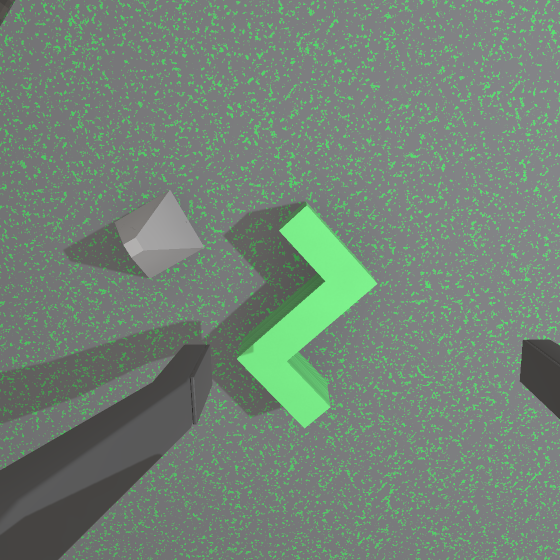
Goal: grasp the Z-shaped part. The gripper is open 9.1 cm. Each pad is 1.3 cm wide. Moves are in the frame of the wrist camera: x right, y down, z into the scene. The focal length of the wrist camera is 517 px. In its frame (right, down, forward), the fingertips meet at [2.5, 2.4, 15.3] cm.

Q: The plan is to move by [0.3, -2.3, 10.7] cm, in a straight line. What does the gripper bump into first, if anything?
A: Nothing

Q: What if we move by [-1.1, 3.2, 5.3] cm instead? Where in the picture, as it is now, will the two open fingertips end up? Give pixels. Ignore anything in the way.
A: [201, 423] and [430, 421]

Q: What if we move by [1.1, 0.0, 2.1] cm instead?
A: [250, 353] and [522, 350]

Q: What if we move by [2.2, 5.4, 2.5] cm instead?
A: [284, 508] and [552, 507]

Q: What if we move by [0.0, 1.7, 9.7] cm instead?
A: [237, 366] and [426, 364]
